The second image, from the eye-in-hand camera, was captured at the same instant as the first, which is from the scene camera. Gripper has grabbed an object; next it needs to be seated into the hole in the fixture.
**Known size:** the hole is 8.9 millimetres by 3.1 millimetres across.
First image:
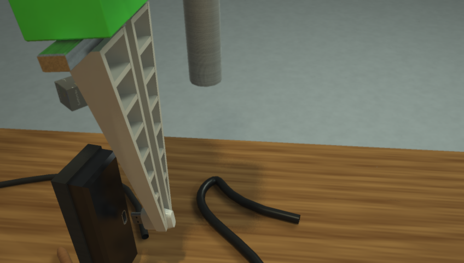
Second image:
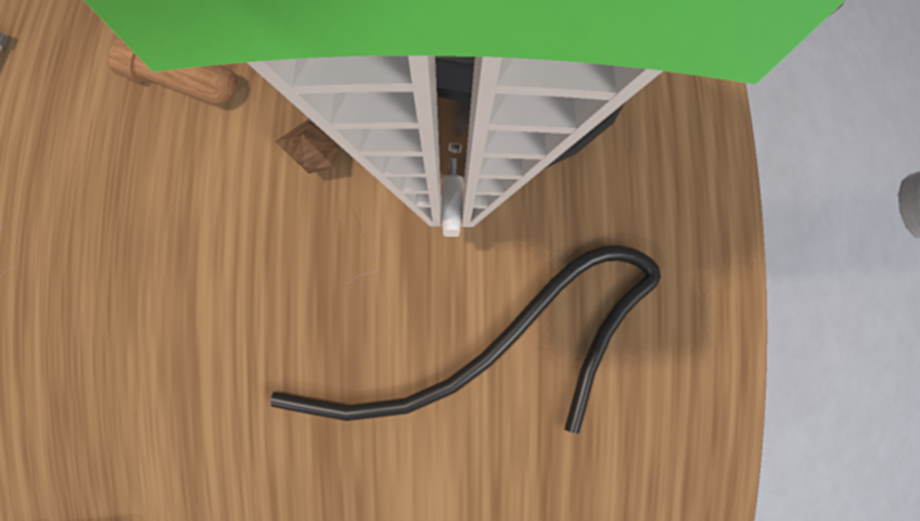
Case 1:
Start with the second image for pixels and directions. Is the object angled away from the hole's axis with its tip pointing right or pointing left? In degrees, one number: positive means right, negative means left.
-8
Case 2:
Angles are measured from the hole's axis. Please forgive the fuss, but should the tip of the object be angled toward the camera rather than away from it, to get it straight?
Yes
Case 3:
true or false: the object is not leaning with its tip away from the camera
false
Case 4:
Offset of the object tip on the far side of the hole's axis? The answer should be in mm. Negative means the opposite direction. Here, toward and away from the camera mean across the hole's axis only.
-0.9
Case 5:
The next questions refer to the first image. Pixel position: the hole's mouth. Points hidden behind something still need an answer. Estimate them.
(124, 217)
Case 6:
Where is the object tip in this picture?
(132, 217)
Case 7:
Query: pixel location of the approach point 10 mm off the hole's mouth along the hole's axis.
(140, 220)
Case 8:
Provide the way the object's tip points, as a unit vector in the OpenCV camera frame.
[-0.99, 0.00, 0.15]
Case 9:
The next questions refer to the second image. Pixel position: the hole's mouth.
(455, 147)
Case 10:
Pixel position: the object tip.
(452, 161)
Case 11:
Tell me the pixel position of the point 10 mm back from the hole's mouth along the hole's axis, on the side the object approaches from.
(450, 176)
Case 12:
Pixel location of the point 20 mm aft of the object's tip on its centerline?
(451, 220)
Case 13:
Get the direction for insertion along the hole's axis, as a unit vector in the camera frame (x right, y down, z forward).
[0.16, -0.98, 0.10]
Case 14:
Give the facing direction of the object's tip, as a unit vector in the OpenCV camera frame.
[0.02, -0.99, 0.17]
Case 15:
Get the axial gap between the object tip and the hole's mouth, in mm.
5.3 mm
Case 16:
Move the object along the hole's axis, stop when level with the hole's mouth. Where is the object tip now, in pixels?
(455, 147)
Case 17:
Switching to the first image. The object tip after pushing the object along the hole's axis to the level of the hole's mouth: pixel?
(124, 216)
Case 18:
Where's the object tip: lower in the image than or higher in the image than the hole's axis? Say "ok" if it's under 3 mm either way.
ok
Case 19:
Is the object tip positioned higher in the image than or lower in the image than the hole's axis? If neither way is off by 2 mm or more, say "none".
none
